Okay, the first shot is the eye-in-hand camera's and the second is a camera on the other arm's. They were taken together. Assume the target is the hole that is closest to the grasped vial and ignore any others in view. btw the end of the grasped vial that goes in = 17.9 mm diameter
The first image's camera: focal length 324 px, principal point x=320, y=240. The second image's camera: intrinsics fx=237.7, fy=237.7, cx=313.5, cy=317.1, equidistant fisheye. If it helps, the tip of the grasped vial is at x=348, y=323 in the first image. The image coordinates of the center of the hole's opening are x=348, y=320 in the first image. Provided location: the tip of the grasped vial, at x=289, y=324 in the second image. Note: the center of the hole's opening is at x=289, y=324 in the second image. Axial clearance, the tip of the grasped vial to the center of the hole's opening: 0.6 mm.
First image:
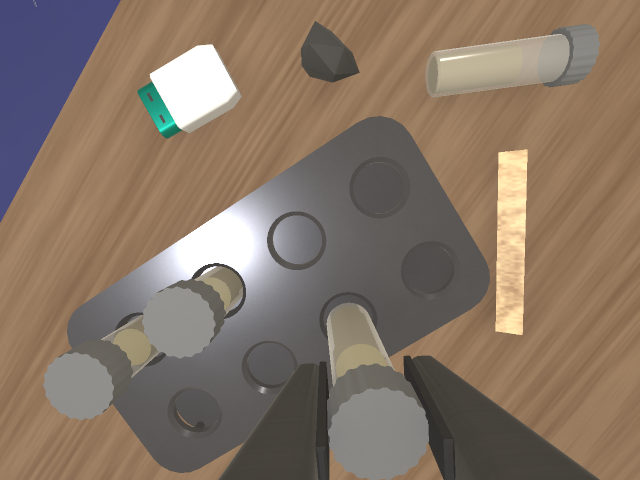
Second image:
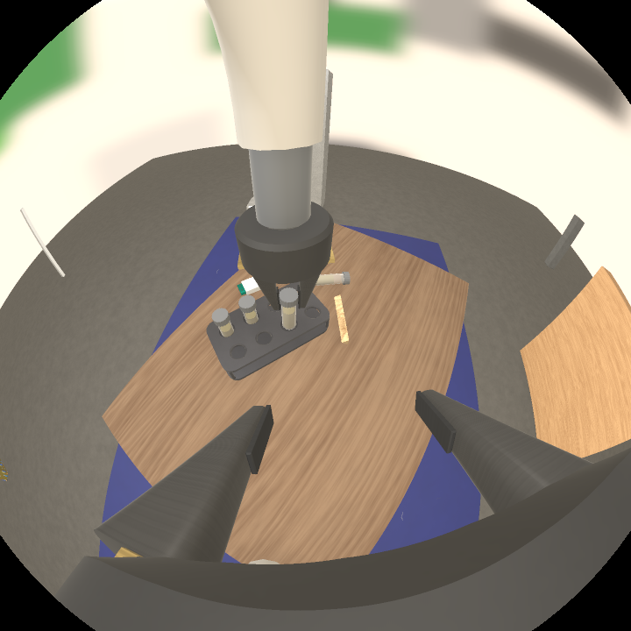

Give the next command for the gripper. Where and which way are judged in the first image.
Tilt the grasped vial's rear end 2 deg left, pivoting on its tip. Shift the grasped vial 1 mm toward the camera. Then slide it straight in.
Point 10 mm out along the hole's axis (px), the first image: x=349, y=329
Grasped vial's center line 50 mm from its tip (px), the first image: x=369, y=400
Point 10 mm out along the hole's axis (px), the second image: x=288, y=319
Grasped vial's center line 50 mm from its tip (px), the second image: x=288, y=301
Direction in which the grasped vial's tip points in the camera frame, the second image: [-0.08, 0.57, 0.82]
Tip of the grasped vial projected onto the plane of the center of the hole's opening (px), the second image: x=289, y=324
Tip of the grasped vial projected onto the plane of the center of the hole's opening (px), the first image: x=348, y=322
